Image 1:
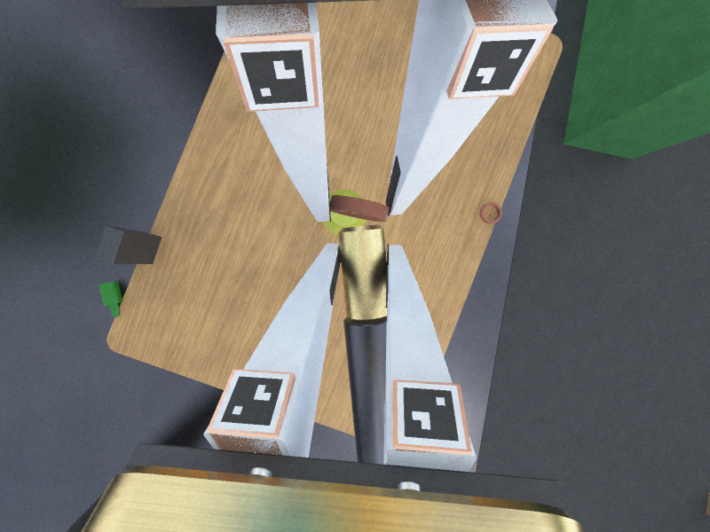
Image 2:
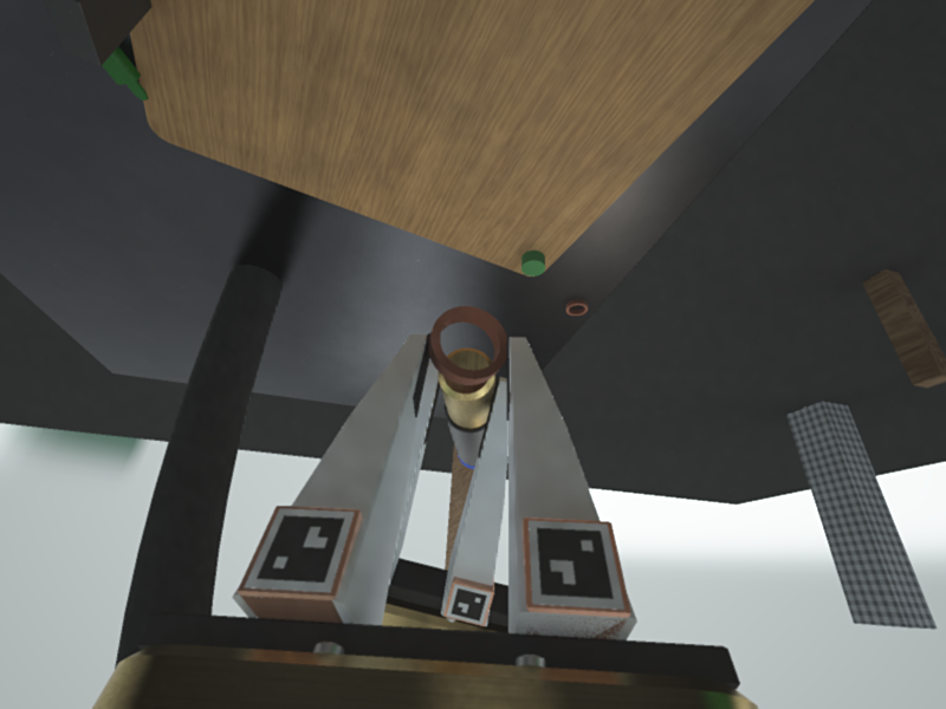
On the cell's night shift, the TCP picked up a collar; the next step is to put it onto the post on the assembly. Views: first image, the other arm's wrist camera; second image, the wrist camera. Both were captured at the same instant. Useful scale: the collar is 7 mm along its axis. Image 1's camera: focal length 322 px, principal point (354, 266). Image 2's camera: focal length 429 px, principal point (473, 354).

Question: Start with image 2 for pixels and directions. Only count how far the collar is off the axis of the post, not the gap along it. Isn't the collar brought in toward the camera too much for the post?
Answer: No
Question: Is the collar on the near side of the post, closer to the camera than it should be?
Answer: No
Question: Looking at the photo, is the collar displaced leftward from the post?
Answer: No
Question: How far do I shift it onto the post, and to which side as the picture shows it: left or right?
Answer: 1 mm to the left
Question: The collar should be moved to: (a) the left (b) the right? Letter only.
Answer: a
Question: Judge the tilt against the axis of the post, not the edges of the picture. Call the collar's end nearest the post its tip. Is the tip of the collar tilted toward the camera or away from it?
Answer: away
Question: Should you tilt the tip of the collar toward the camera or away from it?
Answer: toward
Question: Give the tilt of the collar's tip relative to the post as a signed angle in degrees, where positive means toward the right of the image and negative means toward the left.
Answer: -17°
